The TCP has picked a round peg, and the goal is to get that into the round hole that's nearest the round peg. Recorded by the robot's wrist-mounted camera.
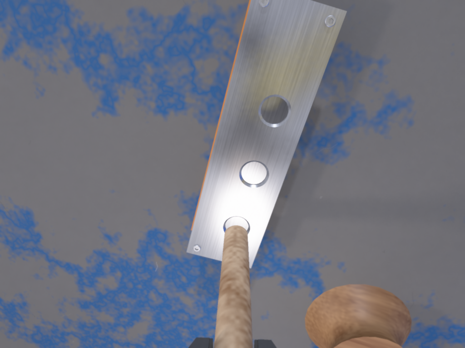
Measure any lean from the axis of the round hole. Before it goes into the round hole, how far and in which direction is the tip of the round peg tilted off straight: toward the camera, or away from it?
3° away from the camera
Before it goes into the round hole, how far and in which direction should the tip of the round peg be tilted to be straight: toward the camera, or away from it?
3° toward the camera
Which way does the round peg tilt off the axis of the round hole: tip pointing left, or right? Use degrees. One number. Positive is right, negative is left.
-1
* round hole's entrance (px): [236, 227]
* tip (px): [236, 235]
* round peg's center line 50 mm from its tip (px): [234, 302]
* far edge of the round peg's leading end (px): [235, 245]
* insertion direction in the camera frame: [0.05, -0.39, 0.92]
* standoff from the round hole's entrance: 7 mm
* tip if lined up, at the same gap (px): [236, 234]
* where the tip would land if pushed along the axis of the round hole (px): [236, 228]
